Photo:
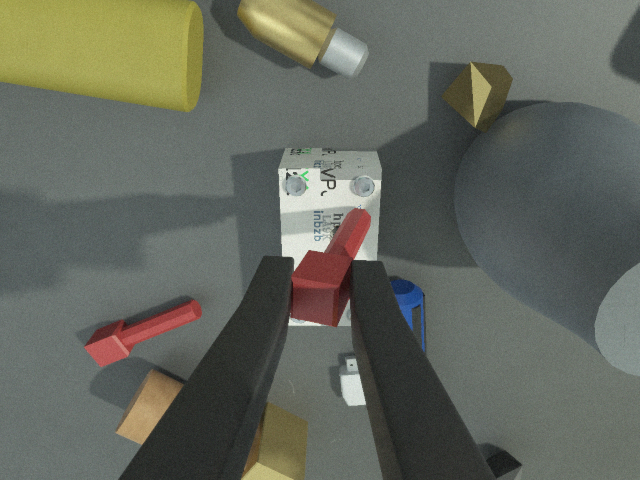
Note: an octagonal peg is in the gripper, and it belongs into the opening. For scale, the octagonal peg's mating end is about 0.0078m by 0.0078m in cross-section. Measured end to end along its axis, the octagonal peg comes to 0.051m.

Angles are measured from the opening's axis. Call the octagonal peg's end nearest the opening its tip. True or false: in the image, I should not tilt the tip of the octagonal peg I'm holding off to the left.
False
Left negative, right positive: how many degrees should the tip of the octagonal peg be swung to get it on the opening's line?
-15.0°
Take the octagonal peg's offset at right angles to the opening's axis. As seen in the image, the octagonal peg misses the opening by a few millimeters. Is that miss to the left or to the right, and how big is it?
To the right, 6 mm
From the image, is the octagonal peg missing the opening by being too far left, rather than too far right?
No
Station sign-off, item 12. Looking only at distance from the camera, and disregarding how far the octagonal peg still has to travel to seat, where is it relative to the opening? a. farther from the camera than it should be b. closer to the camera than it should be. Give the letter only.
b
